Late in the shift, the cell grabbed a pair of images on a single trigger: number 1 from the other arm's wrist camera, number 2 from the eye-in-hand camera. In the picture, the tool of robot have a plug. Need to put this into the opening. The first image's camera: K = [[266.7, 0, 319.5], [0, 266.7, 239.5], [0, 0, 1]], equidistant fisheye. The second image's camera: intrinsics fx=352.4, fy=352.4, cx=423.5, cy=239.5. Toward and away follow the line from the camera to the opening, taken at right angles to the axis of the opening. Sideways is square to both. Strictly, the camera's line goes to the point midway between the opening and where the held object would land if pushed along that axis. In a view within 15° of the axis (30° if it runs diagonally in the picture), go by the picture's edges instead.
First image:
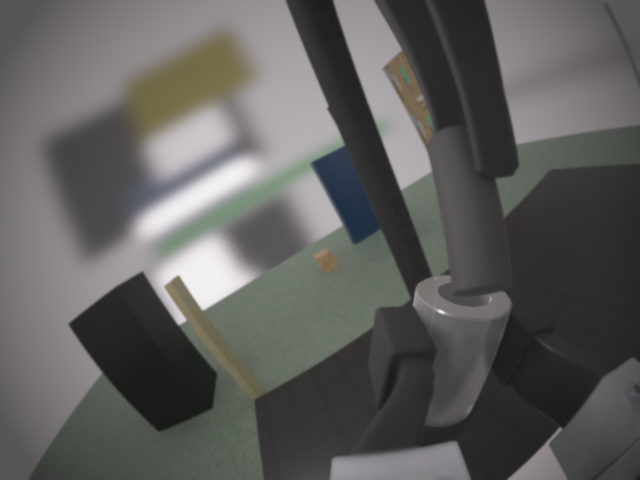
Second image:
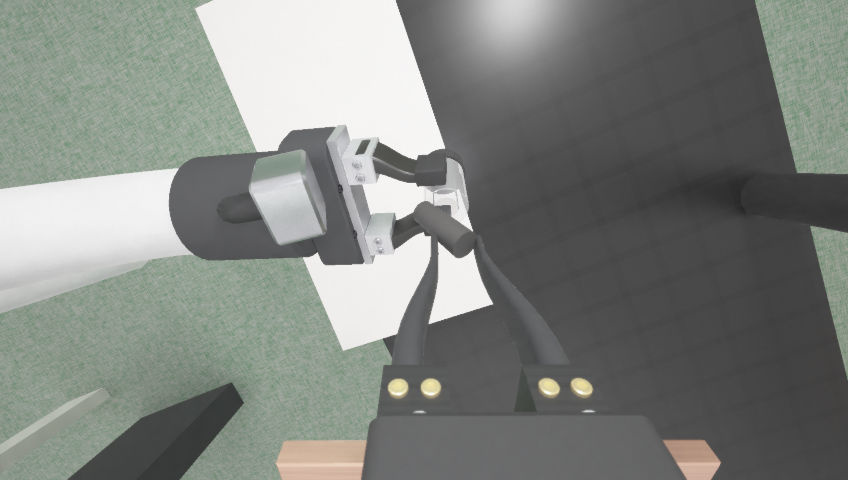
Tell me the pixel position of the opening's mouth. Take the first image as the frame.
x=464, y=293
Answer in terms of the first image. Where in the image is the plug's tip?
x=482, y=291
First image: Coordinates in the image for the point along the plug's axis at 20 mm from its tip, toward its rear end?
x=469, y=203
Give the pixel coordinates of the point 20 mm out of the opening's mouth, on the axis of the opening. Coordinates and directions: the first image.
x=476, y=217
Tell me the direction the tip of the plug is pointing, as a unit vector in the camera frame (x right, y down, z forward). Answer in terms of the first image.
[-0.05, 0.94, -0.35]
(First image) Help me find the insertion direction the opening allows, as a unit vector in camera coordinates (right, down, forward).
[0.00, 0.97, 0.25]
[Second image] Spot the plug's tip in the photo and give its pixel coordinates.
x=422, y=211
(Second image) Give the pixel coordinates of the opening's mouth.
x=446, y=208
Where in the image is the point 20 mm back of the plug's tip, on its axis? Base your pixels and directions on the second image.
x=444, y=228
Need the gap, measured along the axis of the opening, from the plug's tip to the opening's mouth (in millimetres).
7
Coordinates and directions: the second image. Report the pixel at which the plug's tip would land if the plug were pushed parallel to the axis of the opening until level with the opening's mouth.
x=422, y=204
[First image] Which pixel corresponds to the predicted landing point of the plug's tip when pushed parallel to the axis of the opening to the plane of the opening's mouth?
x=475, y=320
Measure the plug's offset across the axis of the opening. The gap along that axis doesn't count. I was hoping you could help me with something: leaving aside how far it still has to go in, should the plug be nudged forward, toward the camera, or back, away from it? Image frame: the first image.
back
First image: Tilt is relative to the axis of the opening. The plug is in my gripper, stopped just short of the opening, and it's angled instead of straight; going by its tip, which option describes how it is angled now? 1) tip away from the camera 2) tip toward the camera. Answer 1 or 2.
2
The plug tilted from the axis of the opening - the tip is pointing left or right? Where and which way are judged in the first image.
Right
